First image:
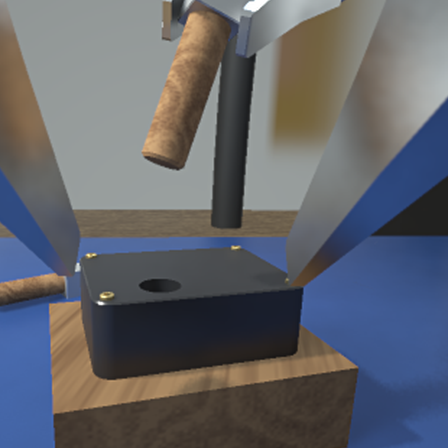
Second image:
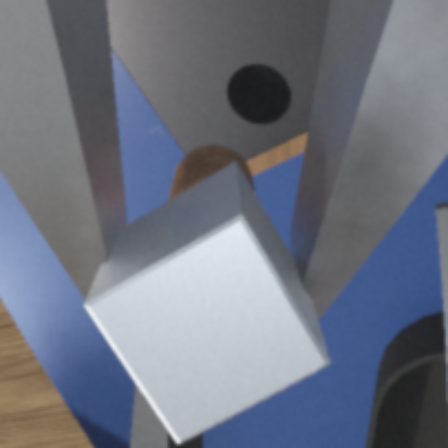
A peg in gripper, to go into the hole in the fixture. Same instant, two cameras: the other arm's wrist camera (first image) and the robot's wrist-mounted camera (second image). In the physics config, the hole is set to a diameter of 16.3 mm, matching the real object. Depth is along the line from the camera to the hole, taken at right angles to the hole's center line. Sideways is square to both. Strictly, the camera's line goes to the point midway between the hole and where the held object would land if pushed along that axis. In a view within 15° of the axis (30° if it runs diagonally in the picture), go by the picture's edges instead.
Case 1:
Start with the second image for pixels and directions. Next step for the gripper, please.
Swing the peg's rear end 5° left and 22° away from the camera, pivoting on its tip. Then guide it straight in.
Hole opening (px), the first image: (160, 285)
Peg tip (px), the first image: (161, 163)
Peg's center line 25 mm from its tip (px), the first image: (184, 97)
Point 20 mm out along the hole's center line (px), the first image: (161, 234)
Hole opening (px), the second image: (258, 94)
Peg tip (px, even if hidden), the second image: (213, 182)
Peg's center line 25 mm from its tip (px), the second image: (212, 211)
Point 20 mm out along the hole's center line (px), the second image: (241, 128)
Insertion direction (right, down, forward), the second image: [0.26, -0.53, 0.81]
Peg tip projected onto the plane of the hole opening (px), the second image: (258, 94)
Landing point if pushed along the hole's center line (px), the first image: (160, 285)
